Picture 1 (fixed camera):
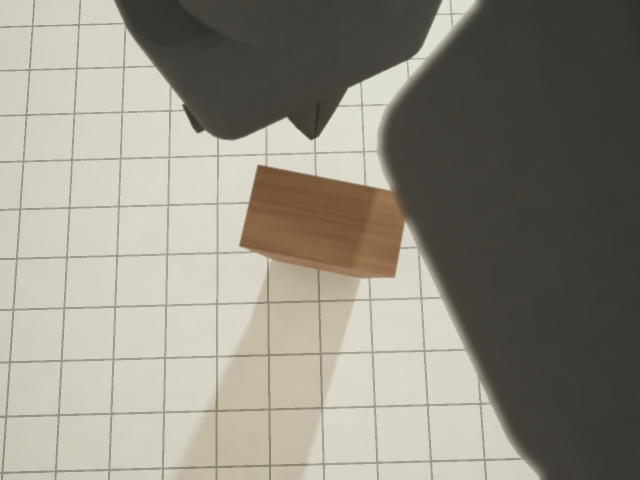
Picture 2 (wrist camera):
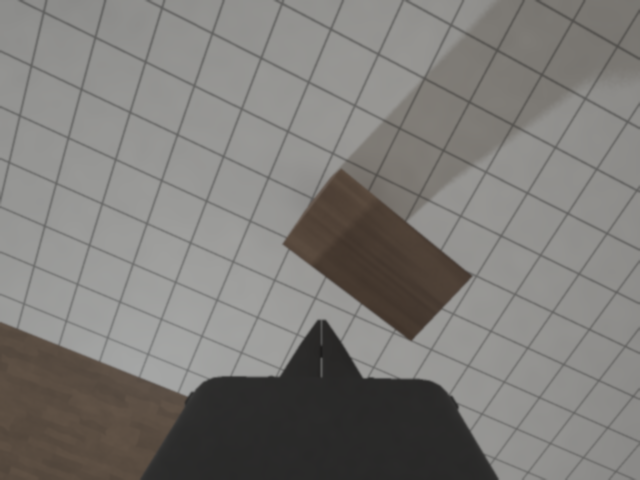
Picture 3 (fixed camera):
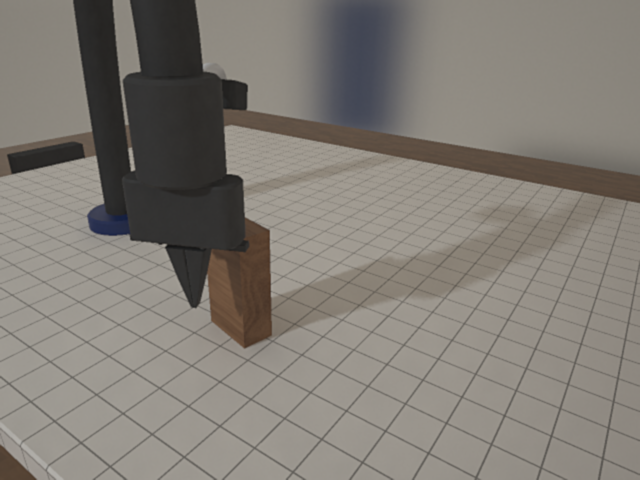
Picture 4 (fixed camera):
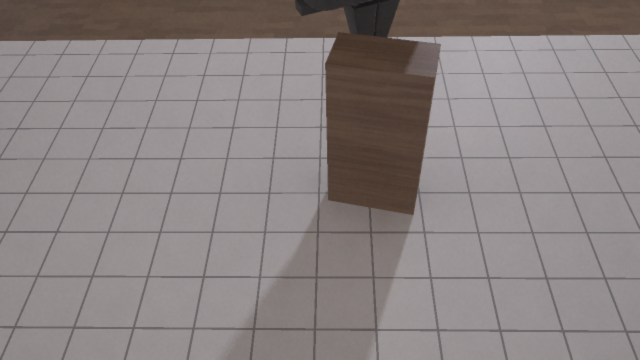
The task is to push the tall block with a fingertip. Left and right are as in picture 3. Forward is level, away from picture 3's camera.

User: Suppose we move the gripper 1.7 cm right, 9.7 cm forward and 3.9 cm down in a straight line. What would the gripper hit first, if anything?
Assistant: The tall block
